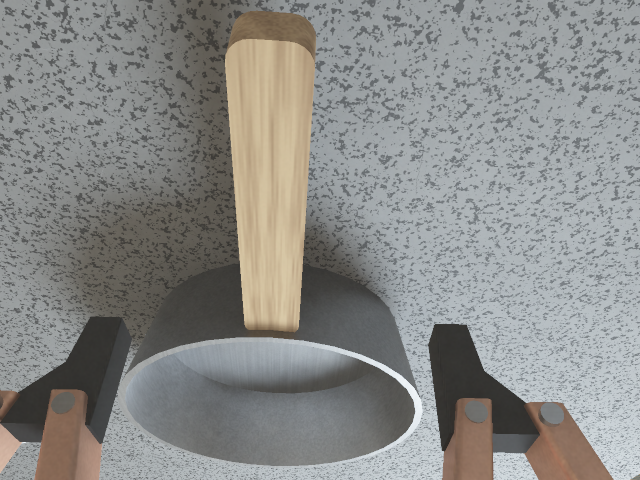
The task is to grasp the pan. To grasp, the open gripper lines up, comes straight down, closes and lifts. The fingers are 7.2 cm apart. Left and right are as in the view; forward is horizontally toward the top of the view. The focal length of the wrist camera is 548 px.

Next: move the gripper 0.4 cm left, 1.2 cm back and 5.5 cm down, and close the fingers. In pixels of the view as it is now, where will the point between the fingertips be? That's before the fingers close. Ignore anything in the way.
(281, 203)

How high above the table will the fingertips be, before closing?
3.9 cm

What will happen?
It swings in the fingers, since they grip too far from its center of mass.

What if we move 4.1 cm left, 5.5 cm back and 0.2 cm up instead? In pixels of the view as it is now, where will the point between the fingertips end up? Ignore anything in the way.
(158, 429)

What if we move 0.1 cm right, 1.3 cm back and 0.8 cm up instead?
(284, 388)
